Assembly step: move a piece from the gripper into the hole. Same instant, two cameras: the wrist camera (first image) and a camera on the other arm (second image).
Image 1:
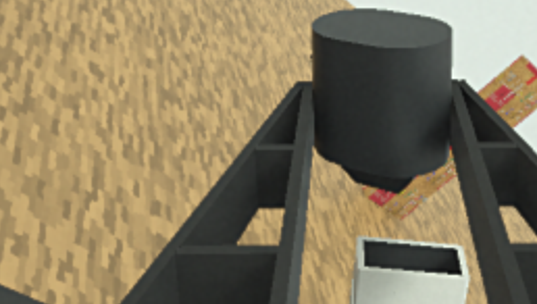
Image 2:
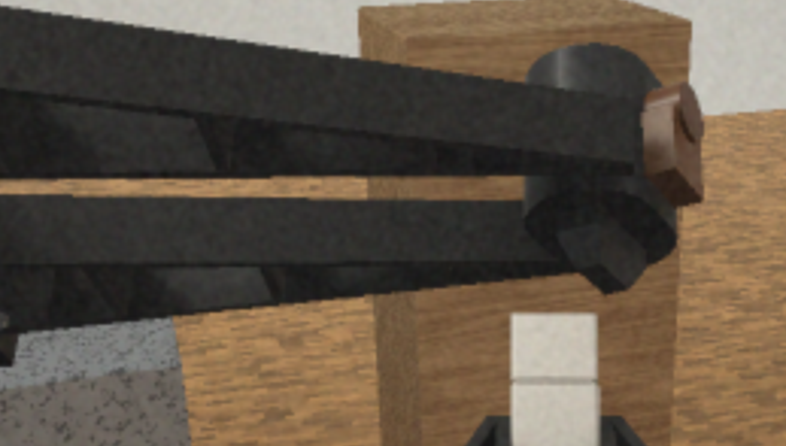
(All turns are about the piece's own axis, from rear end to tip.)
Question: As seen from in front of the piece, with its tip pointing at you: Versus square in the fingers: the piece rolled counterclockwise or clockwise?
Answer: Counterclockwise
